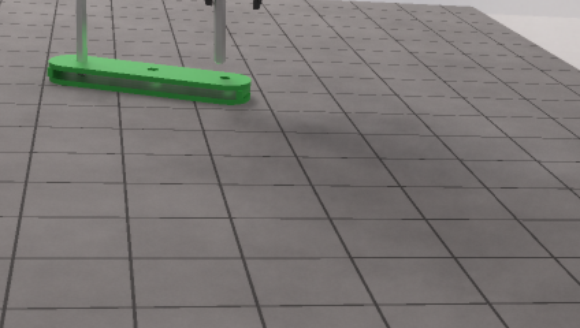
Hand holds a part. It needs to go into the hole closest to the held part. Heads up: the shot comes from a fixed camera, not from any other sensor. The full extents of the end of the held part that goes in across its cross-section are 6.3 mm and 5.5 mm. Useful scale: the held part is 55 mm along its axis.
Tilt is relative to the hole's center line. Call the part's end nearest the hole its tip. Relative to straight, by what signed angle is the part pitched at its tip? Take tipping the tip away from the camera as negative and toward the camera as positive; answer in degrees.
-10°
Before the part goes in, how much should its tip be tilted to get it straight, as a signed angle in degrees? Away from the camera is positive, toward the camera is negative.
-10°
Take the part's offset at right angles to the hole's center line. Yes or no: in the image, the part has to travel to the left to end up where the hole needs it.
No
